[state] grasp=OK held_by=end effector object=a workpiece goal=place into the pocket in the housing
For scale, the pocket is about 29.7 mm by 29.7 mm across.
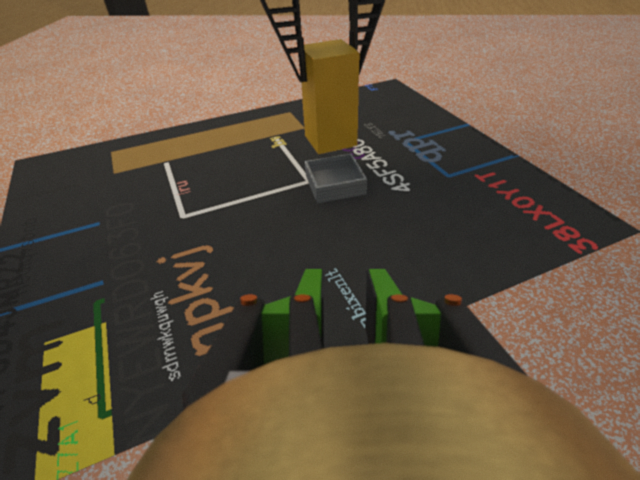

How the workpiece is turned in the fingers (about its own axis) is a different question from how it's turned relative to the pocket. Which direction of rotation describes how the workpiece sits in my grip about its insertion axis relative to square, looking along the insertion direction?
Counterclockwise

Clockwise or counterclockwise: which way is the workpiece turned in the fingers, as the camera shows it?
counterclockwise

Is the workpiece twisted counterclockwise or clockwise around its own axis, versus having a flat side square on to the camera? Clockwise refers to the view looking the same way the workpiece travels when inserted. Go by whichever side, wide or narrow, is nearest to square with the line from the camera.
counterclockwise

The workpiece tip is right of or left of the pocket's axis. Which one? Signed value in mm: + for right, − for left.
-2.2

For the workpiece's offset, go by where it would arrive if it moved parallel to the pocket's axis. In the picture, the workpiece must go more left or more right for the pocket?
More right

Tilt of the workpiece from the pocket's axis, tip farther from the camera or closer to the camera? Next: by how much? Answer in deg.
0°

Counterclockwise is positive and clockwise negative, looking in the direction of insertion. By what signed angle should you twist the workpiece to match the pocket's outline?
-6°

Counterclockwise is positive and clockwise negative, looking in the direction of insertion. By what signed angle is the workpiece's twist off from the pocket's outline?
+6°

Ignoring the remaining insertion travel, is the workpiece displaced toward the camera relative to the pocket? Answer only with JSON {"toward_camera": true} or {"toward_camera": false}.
{"toward_camera": false}

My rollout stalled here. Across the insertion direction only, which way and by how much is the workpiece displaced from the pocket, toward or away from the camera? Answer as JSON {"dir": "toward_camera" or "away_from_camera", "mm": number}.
{"dir": "away_from_camera", "mm": 8.9}

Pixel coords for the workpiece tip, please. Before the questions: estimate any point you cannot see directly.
(330, 140)

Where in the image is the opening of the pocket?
(334, 169)

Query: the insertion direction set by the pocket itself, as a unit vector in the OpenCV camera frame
[0.03, 0.73, 0.69]

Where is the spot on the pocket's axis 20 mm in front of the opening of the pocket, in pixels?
(334, 140)

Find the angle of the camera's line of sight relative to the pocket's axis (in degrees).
58°

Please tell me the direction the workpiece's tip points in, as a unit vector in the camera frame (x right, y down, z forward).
[0.03, 0.73, 0.69]

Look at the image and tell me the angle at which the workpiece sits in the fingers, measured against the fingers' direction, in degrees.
7°

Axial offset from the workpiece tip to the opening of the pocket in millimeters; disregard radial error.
15.3 mm

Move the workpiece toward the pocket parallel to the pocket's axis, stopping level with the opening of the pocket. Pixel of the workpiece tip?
(331, 162)

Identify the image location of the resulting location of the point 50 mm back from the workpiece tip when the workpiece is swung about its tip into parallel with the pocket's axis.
(328, 56)

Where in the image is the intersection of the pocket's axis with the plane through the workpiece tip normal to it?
(334, 147)
